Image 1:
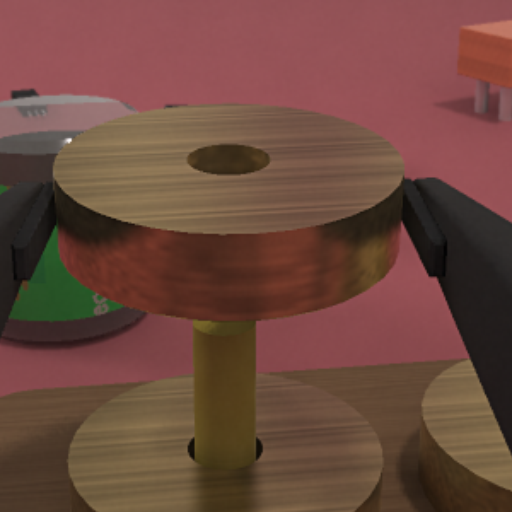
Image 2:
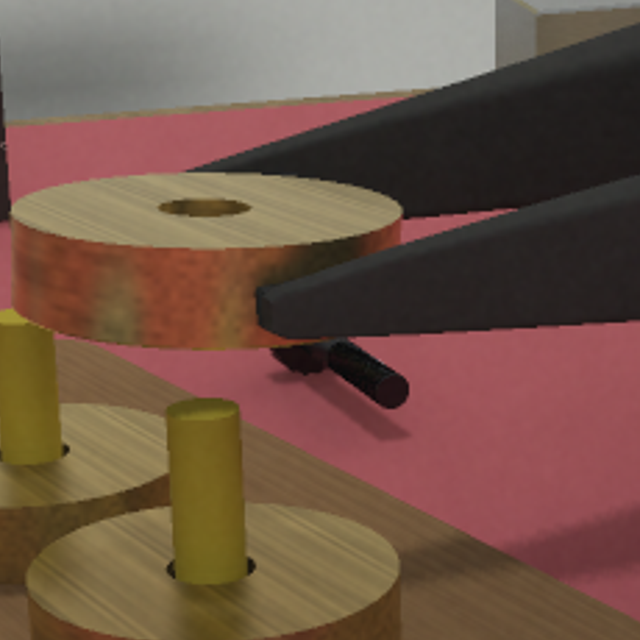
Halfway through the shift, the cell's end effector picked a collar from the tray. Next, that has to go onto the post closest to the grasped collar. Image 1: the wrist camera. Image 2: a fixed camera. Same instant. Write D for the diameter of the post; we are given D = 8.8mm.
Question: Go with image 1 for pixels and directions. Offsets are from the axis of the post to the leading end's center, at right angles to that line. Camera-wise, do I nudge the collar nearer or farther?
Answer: farther
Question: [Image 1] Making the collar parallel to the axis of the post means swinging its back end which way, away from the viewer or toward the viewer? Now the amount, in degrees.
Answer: Away, 4°
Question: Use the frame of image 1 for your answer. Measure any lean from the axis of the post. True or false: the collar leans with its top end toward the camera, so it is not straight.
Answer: True
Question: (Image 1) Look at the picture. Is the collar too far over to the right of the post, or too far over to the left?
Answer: right
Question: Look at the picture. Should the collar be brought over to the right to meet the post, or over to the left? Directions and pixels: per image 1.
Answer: left
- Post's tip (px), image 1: (224, 321)
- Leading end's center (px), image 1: (228, 237)
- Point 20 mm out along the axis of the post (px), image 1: (223, 184)
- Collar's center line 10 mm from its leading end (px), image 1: (228, 168)
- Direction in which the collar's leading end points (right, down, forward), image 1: [0.00, 0.92, 0.38]
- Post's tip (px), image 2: (202, 409)
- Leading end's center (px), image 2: (203, 301)
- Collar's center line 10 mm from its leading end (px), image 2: (204, 218)
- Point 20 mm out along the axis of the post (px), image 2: (193, 245)
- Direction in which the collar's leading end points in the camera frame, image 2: [0.02, 0.96, 0.28]
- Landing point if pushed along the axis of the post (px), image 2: (208, 406)
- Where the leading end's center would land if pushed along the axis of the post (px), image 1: (229, 324)
